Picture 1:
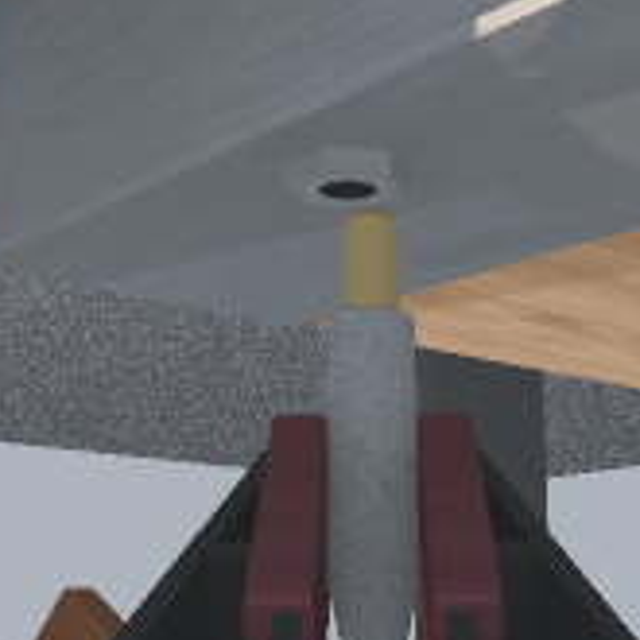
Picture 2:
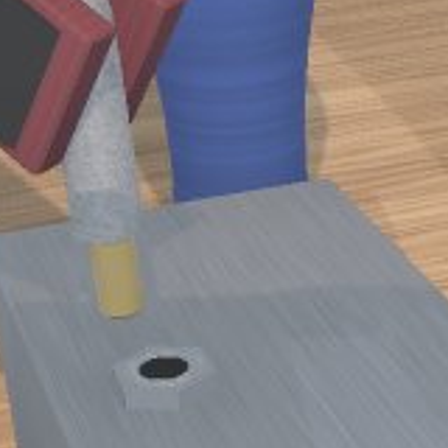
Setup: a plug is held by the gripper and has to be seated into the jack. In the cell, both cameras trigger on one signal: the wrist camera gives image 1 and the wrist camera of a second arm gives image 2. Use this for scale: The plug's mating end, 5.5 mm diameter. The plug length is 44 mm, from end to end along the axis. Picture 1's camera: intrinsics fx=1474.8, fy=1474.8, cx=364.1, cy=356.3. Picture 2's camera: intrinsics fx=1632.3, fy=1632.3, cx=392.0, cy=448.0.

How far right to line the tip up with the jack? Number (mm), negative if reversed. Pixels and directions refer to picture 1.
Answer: -2.3
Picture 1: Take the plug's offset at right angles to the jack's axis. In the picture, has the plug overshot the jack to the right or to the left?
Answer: It has overshot to the right.
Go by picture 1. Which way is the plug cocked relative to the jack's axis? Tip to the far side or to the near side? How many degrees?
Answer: 3° to the far side
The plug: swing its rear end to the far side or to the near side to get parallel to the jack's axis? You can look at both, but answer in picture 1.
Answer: far side
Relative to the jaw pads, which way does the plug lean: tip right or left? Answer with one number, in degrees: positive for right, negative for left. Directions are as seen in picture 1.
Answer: 0
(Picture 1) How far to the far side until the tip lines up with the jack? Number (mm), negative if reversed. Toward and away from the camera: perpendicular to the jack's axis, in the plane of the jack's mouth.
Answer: 7.0
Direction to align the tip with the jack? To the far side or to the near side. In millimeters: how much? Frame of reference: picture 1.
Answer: 7.0 mm to the far side
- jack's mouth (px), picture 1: [347, 190]
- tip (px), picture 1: [370, 215]
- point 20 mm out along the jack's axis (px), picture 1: [348, 375]
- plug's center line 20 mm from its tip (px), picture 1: [371, 409]
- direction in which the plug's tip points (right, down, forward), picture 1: [-0.01, -0.97, 0.26]
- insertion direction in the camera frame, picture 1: [-0.01, -0.98, 0.21]
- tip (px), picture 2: [123, 313]
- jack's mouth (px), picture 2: [163, 368]
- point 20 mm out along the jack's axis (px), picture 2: [146, 216]
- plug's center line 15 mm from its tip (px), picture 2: [104, 199]
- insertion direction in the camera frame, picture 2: [0.03, 0.86, 0.51]
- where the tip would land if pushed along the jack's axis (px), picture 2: [128, 349]
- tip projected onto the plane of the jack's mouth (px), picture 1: [369, 167]
